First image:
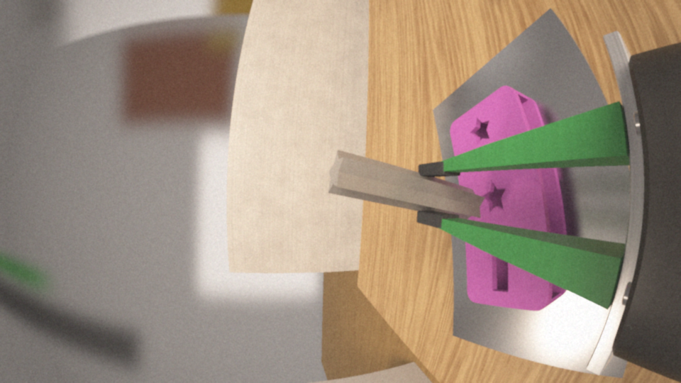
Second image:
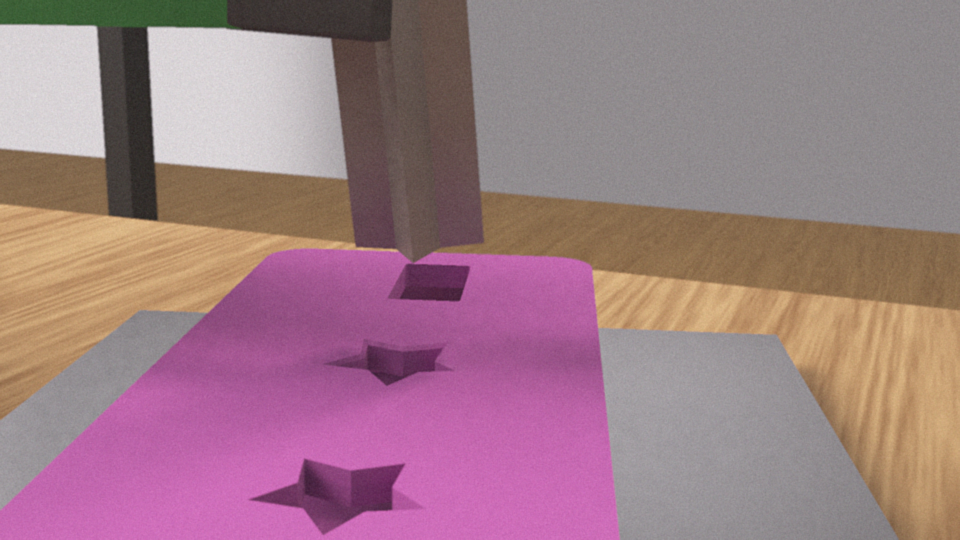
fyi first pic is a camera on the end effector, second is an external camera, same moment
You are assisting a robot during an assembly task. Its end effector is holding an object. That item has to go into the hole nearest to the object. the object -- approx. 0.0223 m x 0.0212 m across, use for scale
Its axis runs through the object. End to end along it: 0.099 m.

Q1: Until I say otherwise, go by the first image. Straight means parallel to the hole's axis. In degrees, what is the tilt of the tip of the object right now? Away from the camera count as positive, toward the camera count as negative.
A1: +3°
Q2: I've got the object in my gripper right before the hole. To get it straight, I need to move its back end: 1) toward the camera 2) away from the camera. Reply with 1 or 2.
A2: 2
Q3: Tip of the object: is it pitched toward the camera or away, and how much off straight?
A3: Away, 3°
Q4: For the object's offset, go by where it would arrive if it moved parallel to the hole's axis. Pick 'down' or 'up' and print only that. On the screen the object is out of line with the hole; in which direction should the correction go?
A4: up
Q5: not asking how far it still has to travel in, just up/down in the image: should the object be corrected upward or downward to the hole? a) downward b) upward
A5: b
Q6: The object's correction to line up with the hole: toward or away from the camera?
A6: Toward
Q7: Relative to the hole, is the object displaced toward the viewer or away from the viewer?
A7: Away from the viewer
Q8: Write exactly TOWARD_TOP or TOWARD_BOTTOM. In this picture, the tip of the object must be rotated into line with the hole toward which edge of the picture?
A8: TOWARD_TOP
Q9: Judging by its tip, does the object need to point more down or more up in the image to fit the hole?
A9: up
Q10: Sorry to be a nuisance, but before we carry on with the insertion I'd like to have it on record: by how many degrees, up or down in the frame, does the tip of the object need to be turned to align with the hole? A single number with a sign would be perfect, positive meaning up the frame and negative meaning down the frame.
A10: +9°
